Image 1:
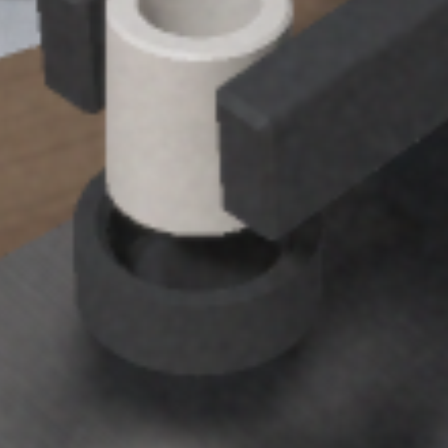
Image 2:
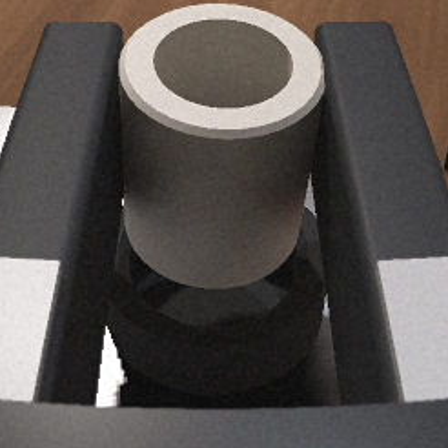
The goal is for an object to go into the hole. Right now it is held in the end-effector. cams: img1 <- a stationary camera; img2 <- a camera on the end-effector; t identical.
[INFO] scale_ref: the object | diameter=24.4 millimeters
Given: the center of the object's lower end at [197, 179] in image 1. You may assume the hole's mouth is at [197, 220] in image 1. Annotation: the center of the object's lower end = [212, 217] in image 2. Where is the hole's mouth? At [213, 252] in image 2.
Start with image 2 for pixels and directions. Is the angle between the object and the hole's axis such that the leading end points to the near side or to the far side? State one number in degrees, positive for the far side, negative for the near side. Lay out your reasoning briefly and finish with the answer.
If it were straight, the object would be seen about 43° from end-on
It's seen about 40° from end-on
Its rear end leans 43 - 40 = 3° to the near side, so its leading end points to the far side
Final answer: 3
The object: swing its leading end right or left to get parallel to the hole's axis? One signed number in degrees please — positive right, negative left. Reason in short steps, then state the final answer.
Leading end at [212, 217]
20 mm back along its center line: [219, 114]
If it were straight, that would be at [211, 107]
The difference has a component of 8.4 px right
At about 8.08 px/mm, that's 8.4 / 8.08 = 1.0 mm
Its rear end leans asin(1.0 / 20) = 3° that way, so its leading end points left
Final answer: 3
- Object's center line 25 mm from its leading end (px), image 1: [198, 25]
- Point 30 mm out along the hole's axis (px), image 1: [196, 49]
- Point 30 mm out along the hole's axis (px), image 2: [211, 91]
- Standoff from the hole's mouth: 7.4 mm
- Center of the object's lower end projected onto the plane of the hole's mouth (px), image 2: [213, 252]
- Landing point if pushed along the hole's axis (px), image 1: [197, 221]
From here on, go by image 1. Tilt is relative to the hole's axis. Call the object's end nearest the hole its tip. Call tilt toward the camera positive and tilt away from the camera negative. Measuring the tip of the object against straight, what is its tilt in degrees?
+5°
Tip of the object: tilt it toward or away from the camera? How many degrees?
Away, 5°
